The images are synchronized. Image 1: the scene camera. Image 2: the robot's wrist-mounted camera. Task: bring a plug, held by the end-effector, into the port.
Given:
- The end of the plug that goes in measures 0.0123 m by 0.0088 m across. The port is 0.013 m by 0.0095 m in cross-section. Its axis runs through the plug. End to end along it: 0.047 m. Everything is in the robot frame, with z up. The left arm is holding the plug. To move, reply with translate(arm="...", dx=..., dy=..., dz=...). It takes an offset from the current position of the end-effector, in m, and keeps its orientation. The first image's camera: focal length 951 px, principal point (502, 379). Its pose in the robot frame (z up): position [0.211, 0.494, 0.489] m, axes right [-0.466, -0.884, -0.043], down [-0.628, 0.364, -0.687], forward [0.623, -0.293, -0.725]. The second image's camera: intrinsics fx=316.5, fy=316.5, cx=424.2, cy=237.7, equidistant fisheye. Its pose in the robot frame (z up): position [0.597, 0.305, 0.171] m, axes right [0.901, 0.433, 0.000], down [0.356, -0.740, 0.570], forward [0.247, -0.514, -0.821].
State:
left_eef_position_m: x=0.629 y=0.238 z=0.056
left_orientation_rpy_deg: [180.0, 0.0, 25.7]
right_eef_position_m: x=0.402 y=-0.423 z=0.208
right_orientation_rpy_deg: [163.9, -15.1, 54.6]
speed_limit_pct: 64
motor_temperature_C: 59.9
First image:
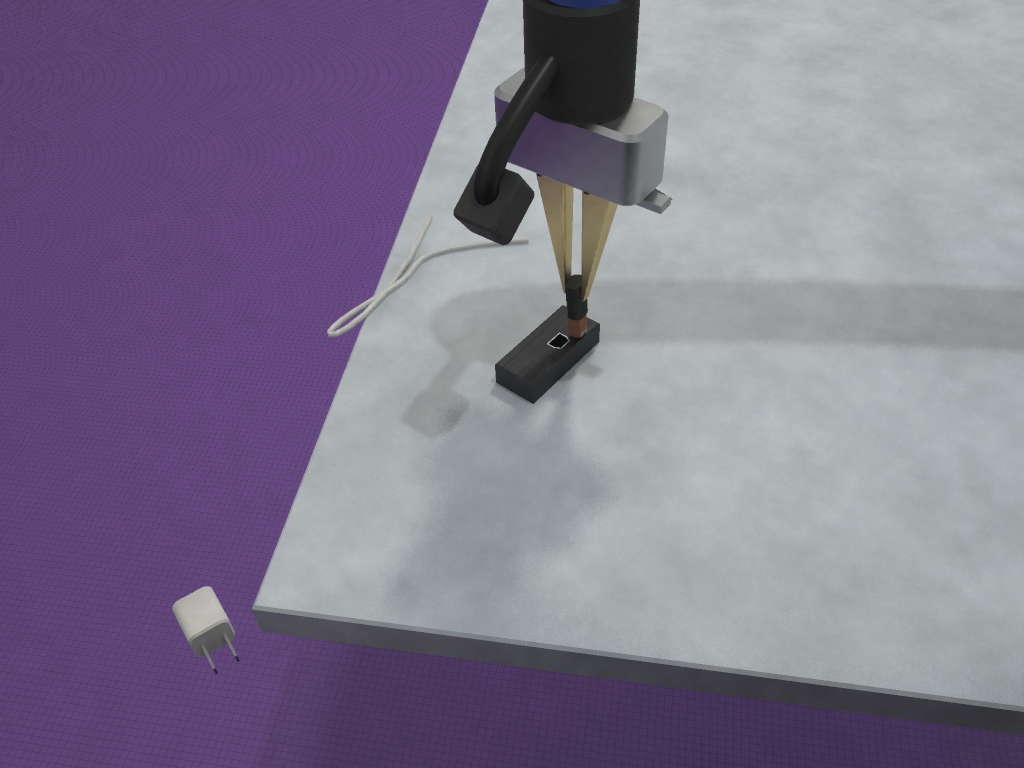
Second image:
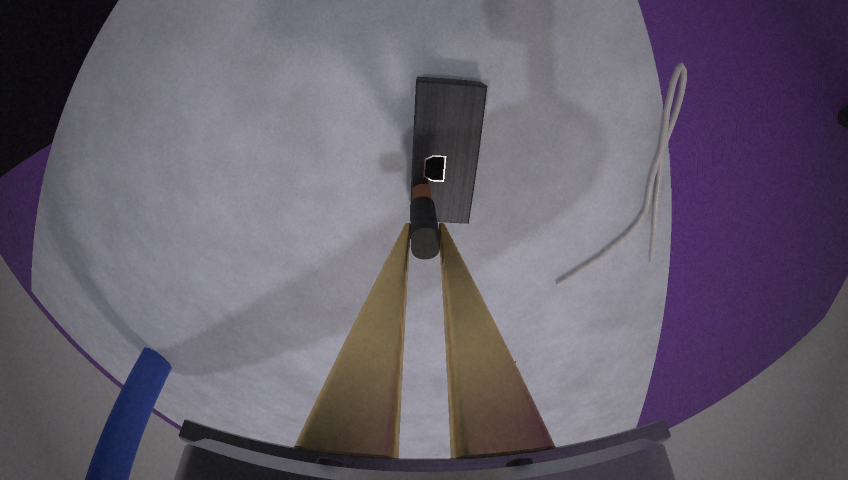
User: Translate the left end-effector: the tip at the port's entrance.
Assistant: translate(arm="left", dx=0.000, dy=0.016, dz=-0.002)
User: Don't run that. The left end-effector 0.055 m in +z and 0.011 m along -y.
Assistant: translate(arm="left", dx=0.000, dy=-0.011, dz=0.055)
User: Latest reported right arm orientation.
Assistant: [163.9, -15.1, 54.6]
